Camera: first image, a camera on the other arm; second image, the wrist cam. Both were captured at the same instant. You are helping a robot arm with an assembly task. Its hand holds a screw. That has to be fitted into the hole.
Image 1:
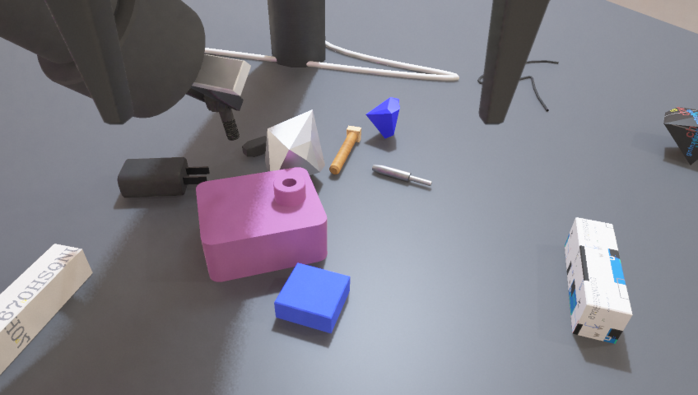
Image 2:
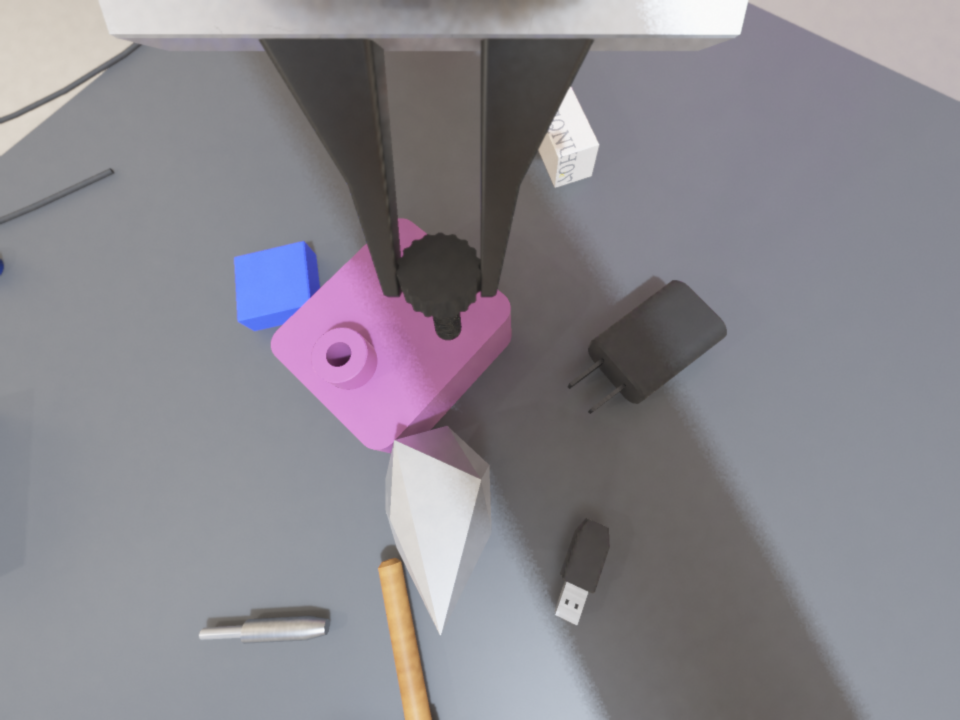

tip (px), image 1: (233, 137)
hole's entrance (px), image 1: (289, 182)
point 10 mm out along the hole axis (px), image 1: (288, 169)
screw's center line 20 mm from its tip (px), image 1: (224, 109)
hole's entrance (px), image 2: (338, 354)
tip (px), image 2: (448, 329)
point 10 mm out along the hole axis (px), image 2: (326, 345)
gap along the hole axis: 20.0 mm
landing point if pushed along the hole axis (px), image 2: (457, 349)
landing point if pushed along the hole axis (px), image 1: (237, 163)
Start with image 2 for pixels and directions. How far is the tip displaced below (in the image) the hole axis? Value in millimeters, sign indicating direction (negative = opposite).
-0.8
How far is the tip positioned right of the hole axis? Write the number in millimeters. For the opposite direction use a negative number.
41.4
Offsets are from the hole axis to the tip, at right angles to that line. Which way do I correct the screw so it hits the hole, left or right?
left
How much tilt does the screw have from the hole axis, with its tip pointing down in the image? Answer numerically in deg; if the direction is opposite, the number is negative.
7
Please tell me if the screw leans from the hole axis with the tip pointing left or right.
left
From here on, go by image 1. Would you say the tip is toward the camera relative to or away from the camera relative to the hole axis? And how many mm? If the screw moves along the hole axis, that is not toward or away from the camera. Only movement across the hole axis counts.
away, 27.1 mm
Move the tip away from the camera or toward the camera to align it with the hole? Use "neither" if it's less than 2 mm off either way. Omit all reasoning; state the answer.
toward
